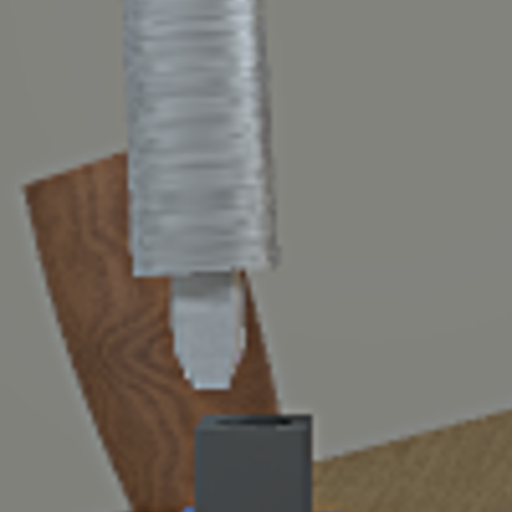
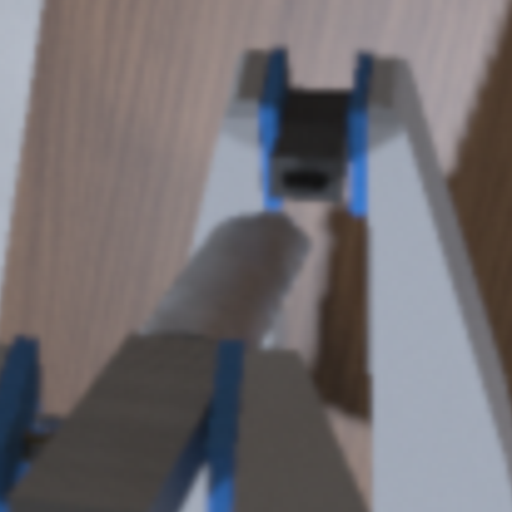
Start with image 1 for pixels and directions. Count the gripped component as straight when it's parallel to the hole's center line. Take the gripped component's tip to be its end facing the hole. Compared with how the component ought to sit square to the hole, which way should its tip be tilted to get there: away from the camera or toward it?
Away from the camera
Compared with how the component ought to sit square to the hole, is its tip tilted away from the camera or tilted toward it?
Toward it
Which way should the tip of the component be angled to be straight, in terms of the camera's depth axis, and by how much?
Away from the camera, 9°
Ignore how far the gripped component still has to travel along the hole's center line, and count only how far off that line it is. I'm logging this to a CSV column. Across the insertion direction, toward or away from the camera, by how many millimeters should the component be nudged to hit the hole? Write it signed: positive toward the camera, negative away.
-2.9
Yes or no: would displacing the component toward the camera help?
No
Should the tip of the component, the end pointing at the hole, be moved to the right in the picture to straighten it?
No
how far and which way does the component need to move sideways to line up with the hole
3.6 mm right
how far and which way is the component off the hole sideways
3.6 mm left
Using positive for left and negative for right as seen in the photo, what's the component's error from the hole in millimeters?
+3.6 mm
